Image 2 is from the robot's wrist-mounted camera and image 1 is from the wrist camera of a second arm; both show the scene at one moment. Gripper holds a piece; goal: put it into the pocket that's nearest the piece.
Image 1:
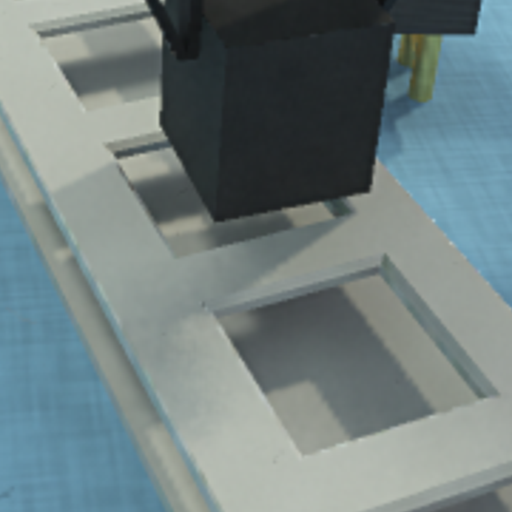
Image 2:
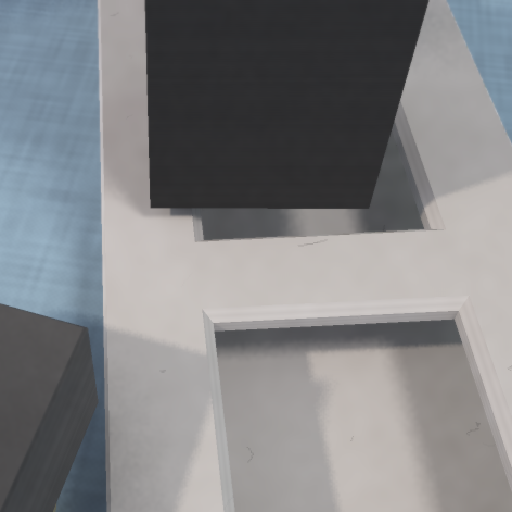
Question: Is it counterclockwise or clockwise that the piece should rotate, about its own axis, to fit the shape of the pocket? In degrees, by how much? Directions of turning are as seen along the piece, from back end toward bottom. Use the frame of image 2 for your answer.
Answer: Counterclockwise, 4.0°
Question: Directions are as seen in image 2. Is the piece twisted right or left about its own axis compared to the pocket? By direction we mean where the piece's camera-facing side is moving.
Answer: Left
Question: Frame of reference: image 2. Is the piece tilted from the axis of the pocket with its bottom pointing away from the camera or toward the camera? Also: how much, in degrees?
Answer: 0.0°
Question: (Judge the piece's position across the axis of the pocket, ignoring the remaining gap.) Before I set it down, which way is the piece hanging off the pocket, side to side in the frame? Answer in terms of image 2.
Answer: Left
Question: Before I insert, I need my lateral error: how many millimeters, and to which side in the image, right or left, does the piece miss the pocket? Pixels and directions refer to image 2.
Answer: 6.1 mm, left
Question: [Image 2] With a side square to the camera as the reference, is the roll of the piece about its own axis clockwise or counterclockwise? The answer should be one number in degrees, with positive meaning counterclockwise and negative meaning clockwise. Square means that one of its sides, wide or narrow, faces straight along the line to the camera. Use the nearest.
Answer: 7.5
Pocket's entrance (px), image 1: (223, 177)
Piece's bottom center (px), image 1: (261, 158)
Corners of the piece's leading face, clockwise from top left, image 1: (159, 125), (303, 100), (370, 192), (214, 223)
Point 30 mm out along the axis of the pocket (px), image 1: (235, 13)
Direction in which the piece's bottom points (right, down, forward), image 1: [-0.02, 0.84, 0.54]
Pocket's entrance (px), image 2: (300, 147)
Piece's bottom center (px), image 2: (252, 133)
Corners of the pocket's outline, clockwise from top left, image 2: (186, 83), (382, 73), (433, 222), (204, 234)
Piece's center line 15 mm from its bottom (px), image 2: (263, 33)
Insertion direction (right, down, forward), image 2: [0.03, 0.61, 0.79]
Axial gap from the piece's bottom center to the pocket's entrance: 2.4 mm
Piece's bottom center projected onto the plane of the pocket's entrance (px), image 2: (251, 147)
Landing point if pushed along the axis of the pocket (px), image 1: (260, 170)
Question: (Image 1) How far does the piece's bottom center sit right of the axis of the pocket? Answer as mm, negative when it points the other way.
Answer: 5.6
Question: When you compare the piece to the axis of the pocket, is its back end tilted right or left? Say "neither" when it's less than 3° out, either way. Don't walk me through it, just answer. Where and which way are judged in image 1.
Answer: neither
